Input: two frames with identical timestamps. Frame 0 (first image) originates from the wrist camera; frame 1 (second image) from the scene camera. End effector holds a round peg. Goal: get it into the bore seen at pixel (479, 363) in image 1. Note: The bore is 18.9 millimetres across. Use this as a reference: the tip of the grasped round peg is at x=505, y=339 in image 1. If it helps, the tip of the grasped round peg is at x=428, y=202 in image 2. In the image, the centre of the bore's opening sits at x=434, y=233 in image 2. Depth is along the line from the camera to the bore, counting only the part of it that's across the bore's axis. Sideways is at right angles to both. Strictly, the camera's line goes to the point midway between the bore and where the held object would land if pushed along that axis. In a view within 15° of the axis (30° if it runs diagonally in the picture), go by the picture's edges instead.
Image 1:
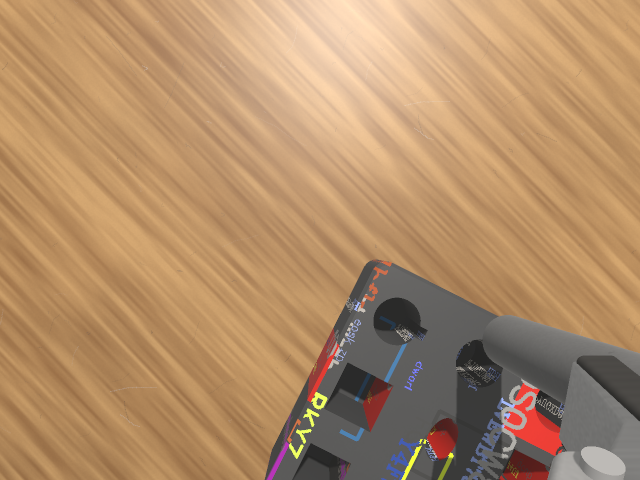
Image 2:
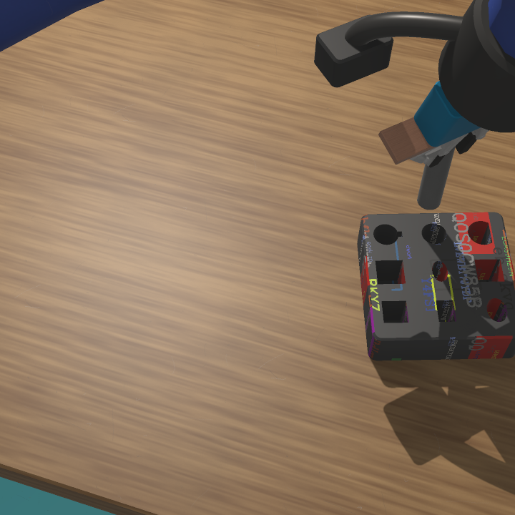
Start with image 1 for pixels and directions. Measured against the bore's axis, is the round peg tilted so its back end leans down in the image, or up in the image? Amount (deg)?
1° up

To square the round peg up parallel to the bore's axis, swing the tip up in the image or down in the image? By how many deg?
1° up

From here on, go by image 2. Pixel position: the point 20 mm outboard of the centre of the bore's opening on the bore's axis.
x=438, y=218

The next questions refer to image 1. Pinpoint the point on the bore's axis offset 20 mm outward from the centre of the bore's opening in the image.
x=501, y=379

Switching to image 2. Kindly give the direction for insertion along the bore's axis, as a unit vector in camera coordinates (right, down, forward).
[0.00, 0.54, 0.84]

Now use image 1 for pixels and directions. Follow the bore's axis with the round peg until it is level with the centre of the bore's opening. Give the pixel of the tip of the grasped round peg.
x=479, y=327

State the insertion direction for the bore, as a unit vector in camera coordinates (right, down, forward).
[0.00, 0.02, 1.00]

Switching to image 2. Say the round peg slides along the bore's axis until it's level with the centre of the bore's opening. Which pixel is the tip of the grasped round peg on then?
x=423, y=219

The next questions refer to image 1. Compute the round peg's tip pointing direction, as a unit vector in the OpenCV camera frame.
[0.00, 0.04, 1.00]
